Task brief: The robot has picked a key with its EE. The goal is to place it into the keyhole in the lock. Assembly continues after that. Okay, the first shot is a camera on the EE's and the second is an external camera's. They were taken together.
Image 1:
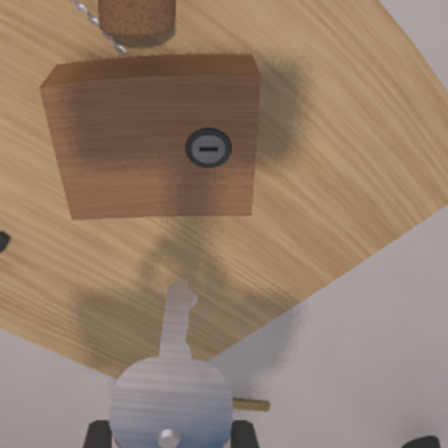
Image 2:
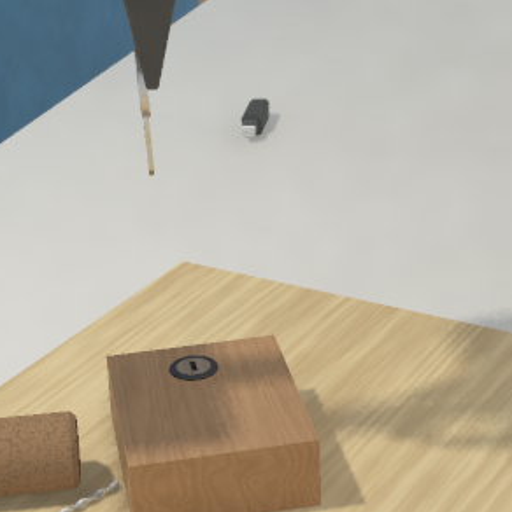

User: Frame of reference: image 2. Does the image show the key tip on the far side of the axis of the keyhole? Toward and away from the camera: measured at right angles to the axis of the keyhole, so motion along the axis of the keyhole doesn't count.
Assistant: No
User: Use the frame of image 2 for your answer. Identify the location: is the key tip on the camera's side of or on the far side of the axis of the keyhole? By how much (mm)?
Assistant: Camera's side, 9.2 mm
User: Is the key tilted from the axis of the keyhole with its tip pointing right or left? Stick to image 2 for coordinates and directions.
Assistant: Right
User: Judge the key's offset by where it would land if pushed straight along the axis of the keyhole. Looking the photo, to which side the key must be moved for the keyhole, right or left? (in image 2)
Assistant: Right
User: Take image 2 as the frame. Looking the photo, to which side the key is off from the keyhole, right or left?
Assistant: Left
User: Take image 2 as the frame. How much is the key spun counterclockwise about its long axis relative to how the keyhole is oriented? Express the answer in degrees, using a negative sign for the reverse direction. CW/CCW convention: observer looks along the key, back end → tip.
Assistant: -3
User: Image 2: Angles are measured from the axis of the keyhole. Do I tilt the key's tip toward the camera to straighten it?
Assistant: Yes.
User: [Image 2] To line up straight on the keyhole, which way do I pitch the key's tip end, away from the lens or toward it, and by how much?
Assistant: Toward the lens, 3°
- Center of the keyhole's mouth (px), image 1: (208, 149)
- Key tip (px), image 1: (183, 282)
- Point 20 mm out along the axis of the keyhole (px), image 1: (210, 176)
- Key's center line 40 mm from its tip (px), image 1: (169, 433)
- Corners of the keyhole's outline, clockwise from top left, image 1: (199, 147), (218, 147), (217, 151), (199, 151)
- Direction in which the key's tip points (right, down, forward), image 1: [0.08, -0.76, 0.64]
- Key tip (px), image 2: (151, 174)
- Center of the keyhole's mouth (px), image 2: (193, 366)
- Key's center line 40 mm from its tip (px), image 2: (140, 69)
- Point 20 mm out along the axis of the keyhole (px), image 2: (190, 319)
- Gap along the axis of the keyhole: 84.1 mm
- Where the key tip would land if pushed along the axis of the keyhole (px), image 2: (166, 380)
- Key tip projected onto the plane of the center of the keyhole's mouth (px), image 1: (187, 124)
